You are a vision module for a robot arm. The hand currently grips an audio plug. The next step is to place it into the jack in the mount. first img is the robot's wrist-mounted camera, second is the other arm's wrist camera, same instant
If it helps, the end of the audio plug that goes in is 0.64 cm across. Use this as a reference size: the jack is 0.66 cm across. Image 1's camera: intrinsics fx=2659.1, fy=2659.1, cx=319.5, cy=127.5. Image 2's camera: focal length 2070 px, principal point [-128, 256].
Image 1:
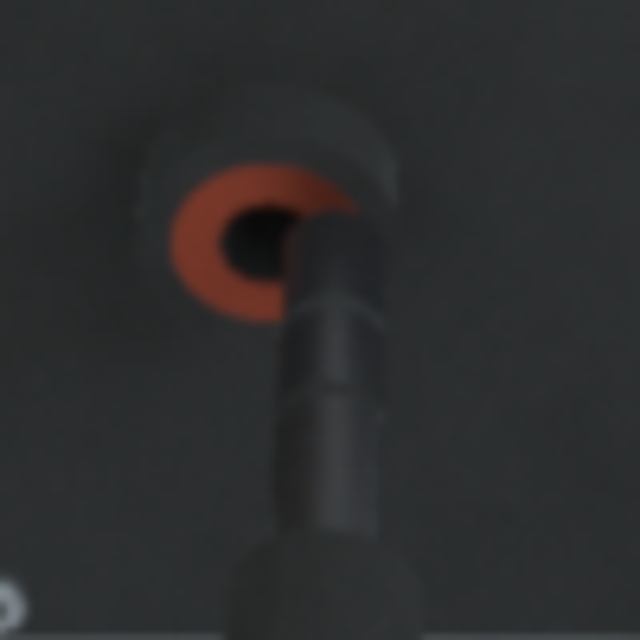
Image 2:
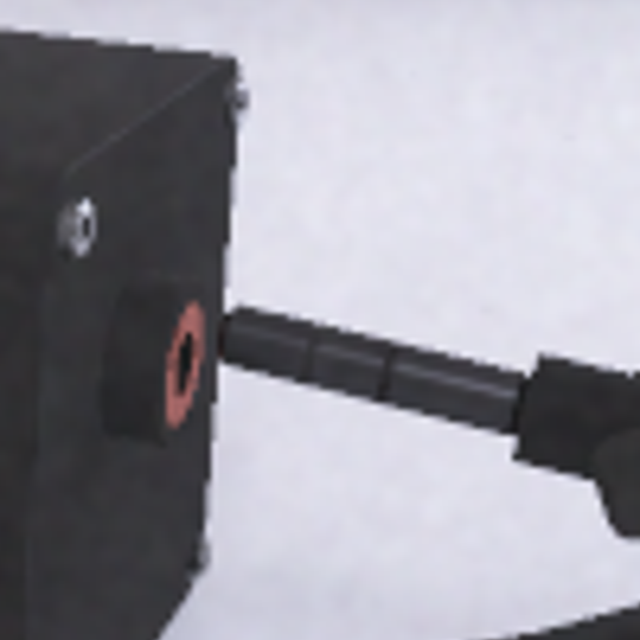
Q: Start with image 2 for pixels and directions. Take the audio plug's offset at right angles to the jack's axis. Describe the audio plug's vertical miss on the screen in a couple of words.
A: Too far up

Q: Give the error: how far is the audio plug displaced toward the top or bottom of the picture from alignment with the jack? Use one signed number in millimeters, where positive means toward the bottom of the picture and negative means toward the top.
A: -3.8 mm

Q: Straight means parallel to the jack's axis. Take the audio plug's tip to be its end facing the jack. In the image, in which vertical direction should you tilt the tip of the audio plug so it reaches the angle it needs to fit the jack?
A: Down

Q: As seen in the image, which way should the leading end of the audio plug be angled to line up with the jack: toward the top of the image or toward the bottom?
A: bottom

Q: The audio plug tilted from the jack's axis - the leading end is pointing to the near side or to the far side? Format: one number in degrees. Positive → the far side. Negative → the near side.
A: 0

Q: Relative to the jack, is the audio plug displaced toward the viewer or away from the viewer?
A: Away from the viewer
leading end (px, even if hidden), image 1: [335, 237]
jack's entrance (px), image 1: [268, 243]
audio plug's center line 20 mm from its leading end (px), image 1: [328, 465]
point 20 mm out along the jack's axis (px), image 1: [263, 448]
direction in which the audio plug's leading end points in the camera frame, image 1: [0.03, -0.62, 0.79]
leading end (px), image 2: [223, 332]
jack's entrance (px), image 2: [184, 364]
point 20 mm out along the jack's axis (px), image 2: [386, 399]
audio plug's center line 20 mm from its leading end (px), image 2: [422, 381]
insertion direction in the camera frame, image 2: [-0.91, -0.15, 0.39]
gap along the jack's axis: 2.7 mm
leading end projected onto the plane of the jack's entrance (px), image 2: [197, 328]
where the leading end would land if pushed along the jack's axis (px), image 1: [335, 212]

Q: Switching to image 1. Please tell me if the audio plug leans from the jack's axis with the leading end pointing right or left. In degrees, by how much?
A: 1° right

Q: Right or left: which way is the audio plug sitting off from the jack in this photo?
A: right

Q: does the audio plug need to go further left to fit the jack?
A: yes
